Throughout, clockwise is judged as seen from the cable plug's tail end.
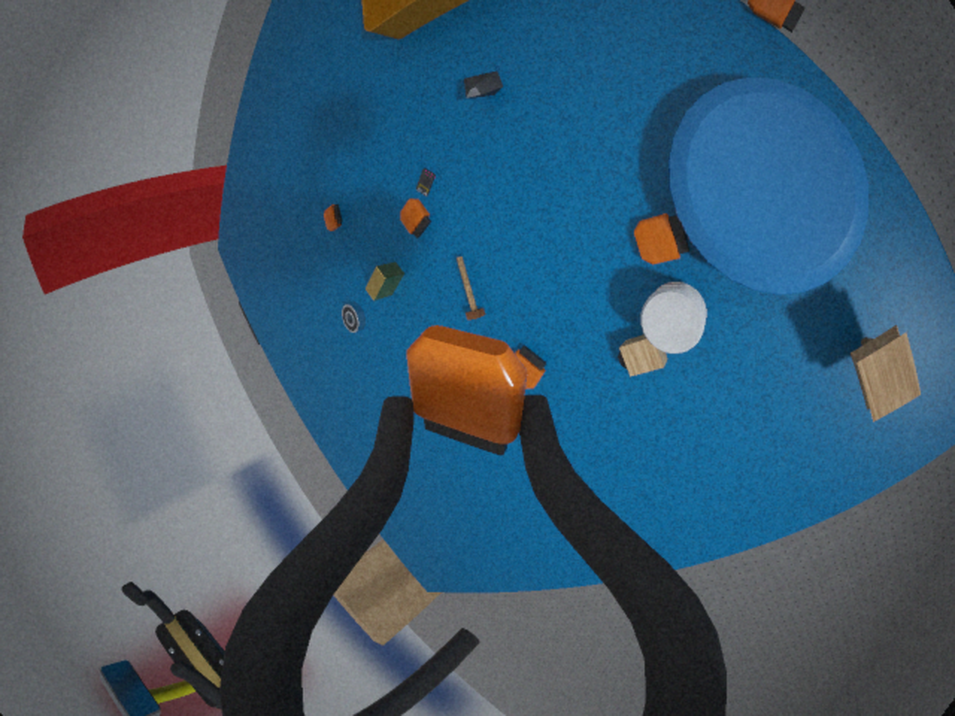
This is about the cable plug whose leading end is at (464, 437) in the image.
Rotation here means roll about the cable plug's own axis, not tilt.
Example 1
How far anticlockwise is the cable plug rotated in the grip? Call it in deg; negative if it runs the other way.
-26

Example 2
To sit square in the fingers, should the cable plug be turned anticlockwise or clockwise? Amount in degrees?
anticlockwise, 26 degrees
